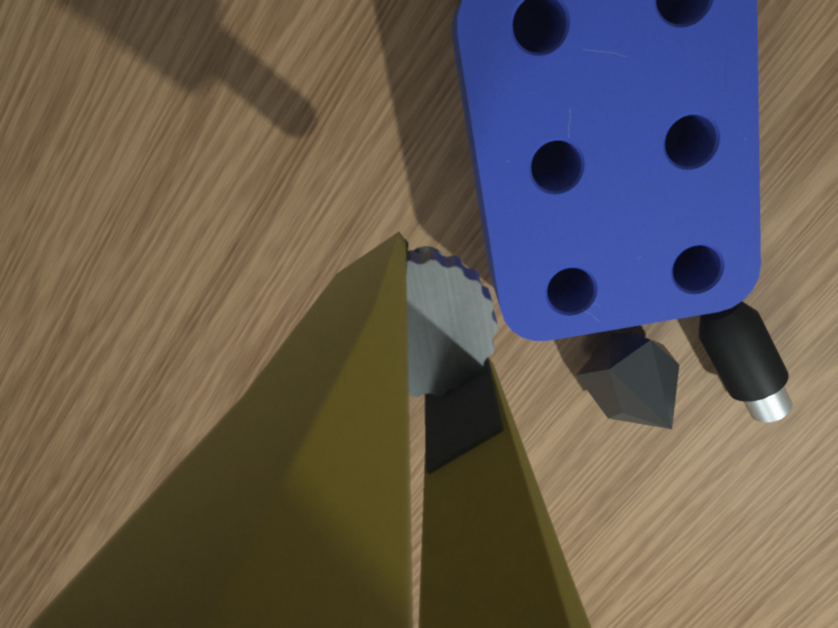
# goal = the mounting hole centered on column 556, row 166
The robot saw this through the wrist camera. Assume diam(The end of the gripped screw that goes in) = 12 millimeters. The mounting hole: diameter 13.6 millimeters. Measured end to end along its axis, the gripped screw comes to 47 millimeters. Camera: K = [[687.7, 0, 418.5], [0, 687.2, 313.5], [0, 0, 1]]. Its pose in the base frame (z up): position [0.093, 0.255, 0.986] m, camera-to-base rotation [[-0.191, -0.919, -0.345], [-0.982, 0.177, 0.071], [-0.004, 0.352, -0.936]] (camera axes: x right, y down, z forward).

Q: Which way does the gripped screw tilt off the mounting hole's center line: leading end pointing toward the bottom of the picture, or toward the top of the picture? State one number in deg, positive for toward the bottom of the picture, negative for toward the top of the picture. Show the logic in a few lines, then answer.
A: Leading end at (425, 267)
30 mm back along its center line: (424, 303)
If it were straight, that would be at (426, 306)
The difference has a component of 3.2 px toward the top of the picture
At about 4.29 px/mm, that's 3.2 / 4.29 = 0.7 mm
Its tail end leans asin(0.7 / 30) = 1° that way, so its leading end points toward the bottom of the picture
Answer: 1
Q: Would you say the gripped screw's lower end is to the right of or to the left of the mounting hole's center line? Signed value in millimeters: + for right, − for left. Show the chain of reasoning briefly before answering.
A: Leading end at (425, 267), mounting hole at (556, 166)
Gap along the axis ≈ 15.5 mm
Pushed straight in, it lands at (425, 251)
Its miss has a component of 127.8 px left
Scale that way ≈ 3.64 px/mm
Offset = 127.8 / 3.64 = 35.1 mm
Answer: -35.1
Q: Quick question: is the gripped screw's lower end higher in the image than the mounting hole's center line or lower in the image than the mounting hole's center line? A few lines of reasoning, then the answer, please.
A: Leading end at (425, 267), mounting hole at (556, 166)
Gap along the axis ≈ 15.5 mm
Pushed straight in, it lands at (425, 251)
Its miss has a component of 85.1 px toward the bottom of the picture
Scale that way ≈ 3.59 px/mm
Offset = 85.1 / 3.59 = 23.7 mm
Answer: Lower
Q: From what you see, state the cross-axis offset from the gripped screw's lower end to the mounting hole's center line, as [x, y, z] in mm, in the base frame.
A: [16.5, -39.0, 0.0]
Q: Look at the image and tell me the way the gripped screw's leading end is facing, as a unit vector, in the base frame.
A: [-0.03, -0.01, -1.00]
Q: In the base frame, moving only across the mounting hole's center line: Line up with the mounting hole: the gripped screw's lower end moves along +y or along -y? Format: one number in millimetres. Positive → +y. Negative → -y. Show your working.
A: Move right ≈ 35.1 mm, along [-0.19, -0.98, 0.00]
Move toward the bottom of the picture ≈ -23.7 mm, along [-0.98, 0.19, 0.00]
y: 35.1 × -0.98 + -23.7 × 0.19 = -38.9 mm
Answer: -38.9
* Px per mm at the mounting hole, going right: 3.7
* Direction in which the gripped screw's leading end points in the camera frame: [0.02, -0.33, 0.94]
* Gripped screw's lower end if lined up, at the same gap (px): (568, 175)
